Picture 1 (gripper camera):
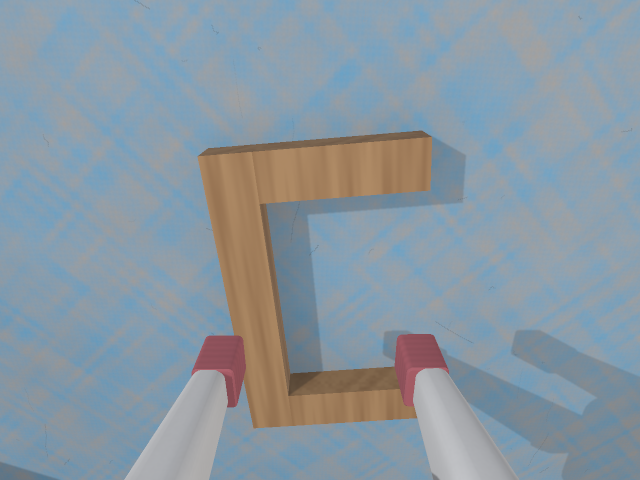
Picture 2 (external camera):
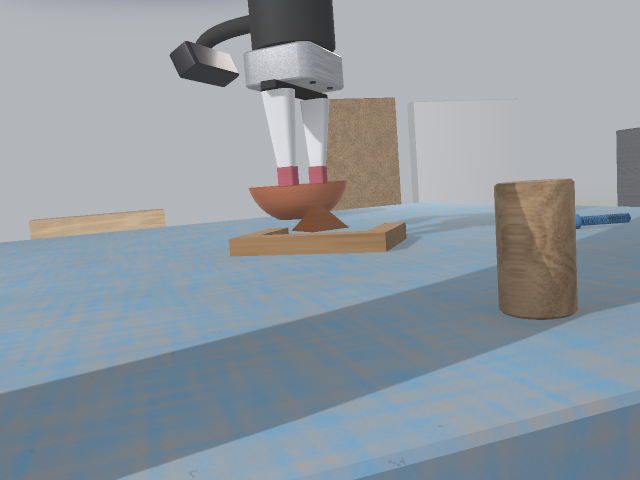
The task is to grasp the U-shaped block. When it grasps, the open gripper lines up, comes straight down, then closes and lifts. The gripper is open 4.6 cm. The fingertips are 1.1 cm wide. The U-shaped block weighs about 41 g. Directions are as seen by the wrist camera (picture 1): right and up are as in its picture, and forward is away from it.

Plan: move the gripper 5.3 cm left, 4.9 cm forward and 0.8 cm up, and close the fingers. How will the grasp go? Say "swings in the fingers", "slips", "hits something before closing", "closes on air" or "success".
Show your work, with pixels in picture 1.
Open fingertips: (143, 302) and (250, 301)
Their height above the table: 0.5 cm
Way in: a finger hits the U-shaped block at (251, 326).
Answer: hits something before closing
